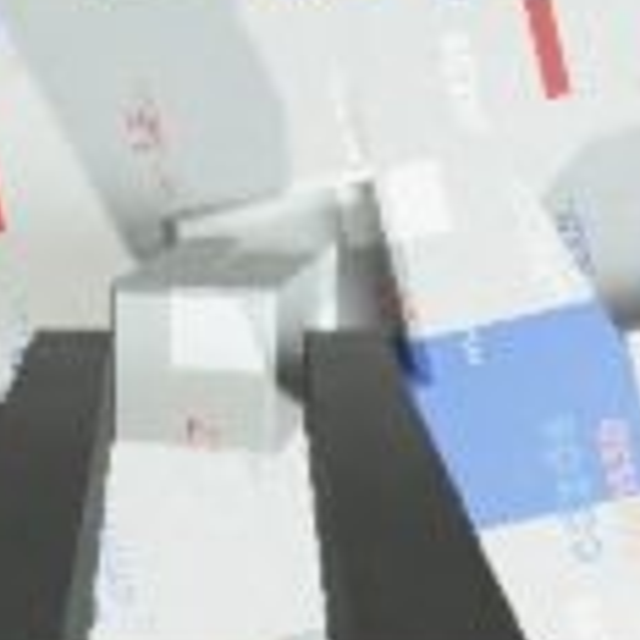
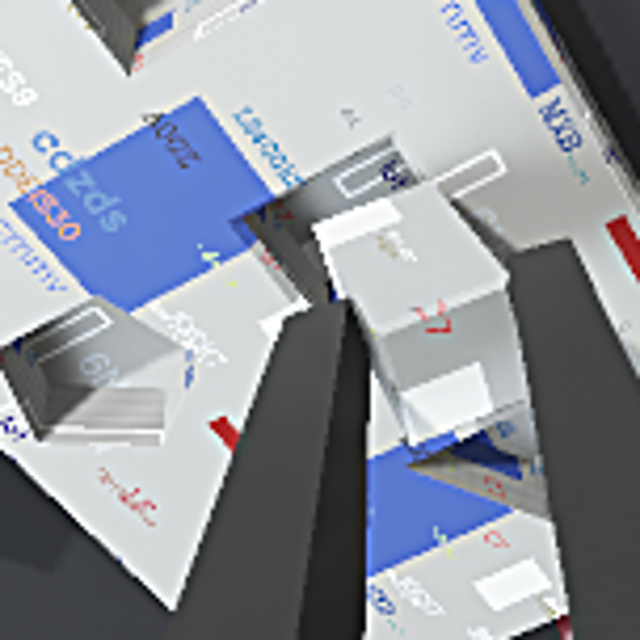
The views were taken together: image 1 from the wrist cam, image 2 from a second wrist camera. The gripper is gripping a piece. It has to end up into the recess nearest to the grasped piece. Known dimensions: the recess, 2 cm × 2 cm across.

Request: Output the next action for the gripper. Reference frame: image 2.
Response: Tilt the piece's rear end 11° to the left and 10° further from the camera, pivoting on its tip. Roll it 15° anticlockwise, as seen from its rear end. Move the piece 3.2 mm to the left. Then guide it straight in.
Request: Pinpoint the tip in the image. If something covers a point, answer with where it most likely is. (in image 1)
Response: [262, 311]
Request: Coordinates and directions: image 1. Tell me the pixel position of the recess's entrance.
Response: [297, 300]
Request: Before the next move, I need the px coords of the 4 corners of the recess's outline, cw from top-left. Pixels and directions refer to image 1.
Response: [173, 224], [373, 176], [420, 375], [221, 423]
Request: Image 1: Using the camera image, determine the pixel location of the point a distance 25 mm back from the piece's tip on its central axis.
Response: [199, 365]
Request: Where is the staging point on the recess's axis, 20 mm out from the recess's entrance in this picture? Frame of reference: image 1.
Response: [303, 310]
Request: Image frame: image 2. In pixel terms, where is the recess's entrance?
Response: [359, 245]
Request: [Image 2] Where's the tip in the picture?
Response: [388, 253]
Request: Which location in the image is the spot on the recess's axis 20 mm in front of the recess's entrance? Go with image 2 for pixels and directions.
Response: [370, 351]
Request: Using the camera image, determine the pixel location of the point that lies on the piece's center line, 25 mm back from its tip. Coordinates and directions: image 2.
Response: [452, 351]
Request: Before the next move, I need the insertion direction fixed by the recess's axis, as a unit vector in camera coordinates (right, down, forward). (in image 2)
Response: [-0.09, -0.58, 0.81]
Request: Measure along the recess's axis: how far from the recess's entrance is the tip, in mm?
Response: 4.6 mm
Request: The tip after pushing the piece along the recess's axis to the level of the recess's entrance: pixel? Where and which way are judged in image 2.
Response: [385, 231]
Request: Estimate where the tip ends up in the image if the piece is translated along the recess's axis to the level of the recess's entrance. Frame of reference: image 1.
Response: [262, 309]
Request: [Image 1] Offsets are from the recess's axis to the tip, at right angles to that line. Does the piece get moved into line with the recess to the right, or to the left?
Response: right
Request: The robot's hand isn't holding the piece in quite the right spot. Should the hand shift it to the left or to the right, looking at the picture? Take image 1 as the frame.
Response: It should shift it to the right.
